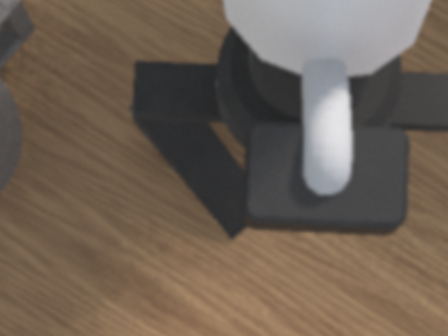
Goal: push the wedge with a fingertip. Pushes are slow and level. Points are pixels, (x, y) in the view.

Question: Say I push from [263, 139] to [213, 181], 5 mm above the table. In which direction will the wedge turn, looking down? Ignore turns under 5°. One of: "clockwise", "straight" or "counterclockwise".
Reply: clockwise
